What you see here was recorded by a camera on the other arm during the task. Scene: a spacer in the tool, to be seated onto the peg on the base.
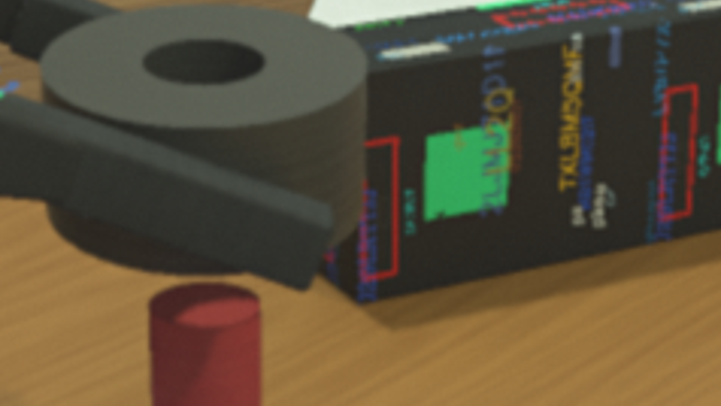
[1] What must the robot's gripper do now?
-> Swing the spacer's back end 4.5° further from the camera, pivoting on its lower end. Shift the spacer 3 mm nearer to the camera. Then guide it straight on.

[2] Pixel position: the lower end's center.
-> (205, 204)

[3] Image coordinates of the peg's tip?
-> (204, 303)

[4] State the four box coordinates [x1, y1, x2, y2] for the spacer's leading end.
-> [45, 140, 362, 278]

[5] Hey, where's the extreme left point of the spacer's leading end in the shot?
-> (46, 206)

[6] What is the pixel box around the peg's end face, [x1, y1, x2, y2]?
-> [147, 281, 260, 327]

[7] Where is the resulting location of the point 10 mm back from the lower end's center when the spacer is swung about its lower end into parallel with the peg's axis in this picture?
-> (202, 113)

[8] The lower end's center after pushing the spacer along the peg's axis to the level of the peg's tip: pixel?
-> (207, 291)

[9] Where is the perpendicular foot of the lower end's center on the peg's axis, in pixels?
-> (202, 215)
